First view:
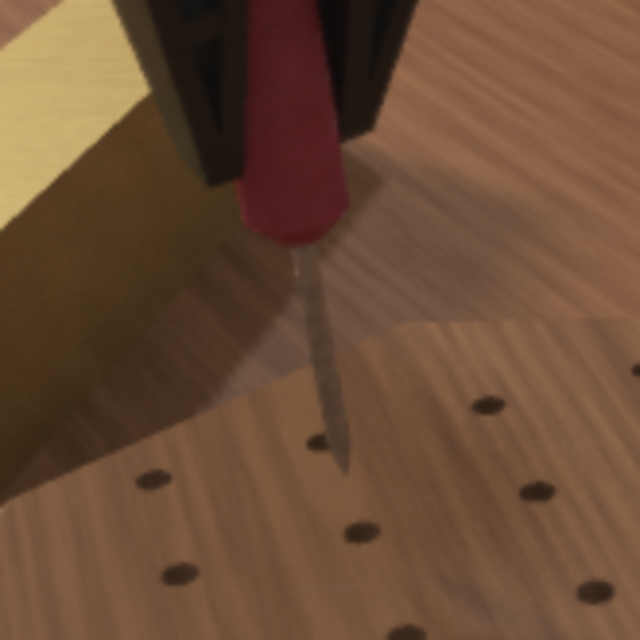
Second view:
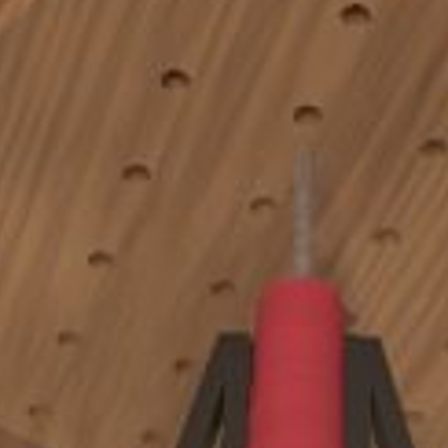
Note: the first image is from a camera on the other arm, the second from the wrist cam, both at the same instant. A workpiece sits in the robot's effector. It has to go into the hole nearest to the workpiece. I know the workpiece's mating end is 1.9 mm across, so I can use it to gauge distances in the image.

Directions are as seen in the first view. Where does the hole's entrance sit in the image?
[361, 532]

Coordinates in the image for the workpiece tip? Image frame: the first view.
[345, 475]

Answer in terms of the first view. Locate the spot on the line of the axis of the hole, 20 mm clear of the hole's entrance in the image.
[329, 308]

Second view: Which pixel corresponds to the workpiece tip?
[306, 138]

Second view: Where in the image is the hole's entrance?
[307, 115]

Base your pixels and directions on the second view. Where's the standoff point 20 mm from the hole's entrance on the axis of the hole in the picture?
[303, 267]

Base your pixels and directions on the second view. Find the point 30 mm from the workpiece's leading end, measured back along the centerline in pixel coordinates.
[298, 380]

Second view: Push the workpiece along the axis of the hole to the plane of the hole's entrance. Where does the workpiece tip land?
[307, 106]

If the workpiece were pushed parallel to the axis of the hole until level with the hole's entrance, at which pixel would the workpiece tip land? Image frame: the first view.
[352, 525]

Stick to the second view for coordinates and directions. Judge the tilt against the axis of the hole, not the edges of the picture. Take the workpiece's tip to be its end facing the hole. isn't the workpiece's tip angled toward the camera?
no

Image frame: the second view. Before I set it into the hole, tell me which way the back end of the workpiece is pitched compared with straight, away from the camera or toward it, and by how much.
Toward the camera by 4°

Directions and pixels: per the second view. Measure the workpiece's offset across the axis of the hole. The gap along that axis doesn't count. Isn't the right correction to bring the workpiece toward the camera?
No

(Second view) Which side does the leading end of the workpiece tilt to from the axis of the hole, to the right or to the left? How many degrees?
0°
